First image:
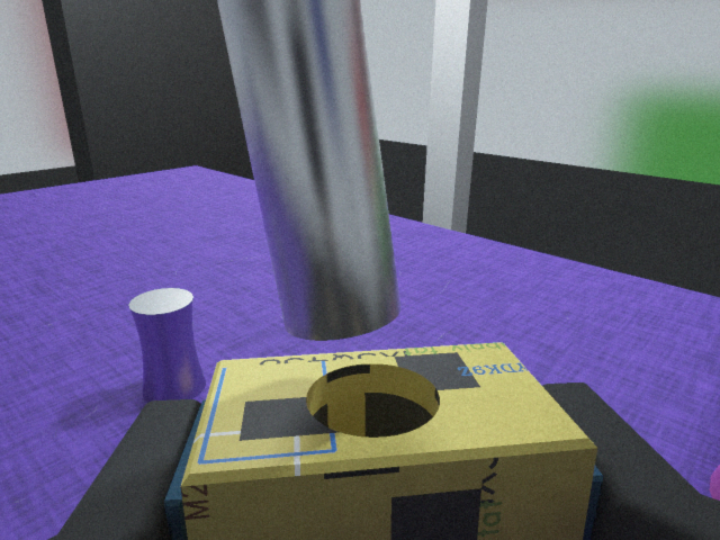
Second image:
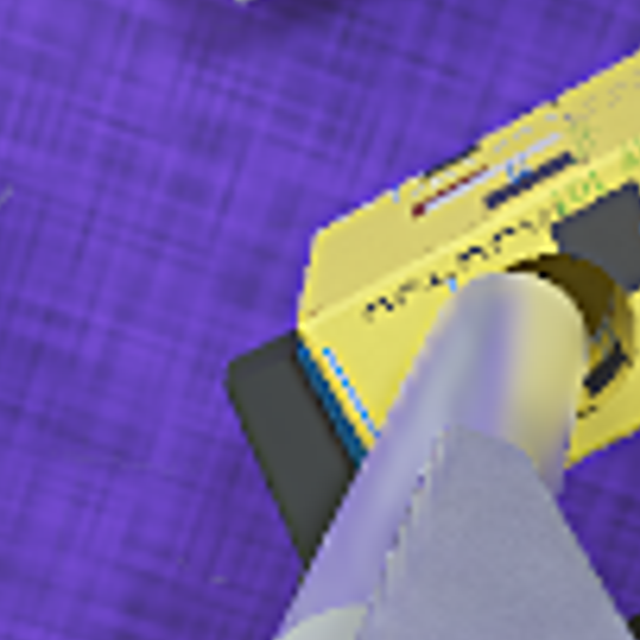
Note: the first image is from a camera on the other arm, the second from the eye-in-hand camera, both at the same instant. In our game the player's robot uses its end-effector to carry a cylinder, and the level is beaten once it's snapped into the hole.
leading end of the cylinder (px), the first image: [342, 314]
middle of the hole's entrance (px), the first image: [372, 395]
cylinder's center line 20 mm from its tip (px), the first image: [319, 175]
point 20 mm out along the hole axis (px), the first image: [373, 263]
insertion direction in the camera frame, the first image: [0.01, 0.95, 0.31]
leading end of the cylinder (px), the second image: [508, 349]
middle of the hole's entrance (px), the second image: [551, 339]
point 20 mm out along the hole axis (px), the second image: [563, 385]
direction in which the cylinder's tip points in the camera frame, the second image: [0.16, -0.35, 0.92]
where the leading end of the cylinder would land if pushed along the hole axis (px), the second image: [503, 325]
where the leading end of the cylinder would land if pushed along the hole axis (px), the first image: [344, 383]

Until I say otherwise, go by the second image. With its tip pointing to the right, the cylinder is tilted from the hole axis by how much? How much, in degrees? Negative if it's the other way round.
8

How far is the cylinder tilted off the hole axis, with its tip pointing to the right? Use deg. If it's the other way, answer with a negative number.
8

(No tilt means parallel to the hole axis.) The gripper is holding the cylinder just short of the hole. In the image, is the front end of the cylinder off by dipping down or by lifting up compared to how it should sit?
up

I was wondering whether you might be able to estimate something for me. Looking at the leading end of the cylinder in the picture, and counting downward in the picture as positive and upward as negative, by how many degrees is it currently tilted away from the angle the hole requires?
-2°

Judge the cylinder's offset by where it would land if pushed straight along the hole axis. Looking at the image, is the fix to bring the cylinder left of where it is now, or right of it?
The fix is to bring it right.

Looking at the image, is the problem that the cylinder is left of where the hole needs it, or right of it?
It's left of it.

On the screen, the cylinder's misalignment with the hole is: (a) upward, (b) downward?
(a) upward

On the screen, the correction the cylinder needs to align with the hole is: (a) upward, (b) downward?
(b) downward

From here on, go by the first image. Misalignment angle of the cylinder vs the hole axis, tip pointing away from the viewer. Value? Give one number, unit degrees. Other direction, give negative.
-1

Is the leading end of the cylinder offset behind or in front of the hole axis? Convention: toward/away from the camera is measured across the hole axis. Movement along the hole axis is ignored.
behind

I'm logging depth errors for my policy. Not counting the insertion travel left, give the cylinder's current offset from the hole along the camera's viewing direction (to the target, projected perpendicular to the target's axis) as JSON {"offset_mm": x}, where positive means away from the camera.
{"offset_mm": 3.5}
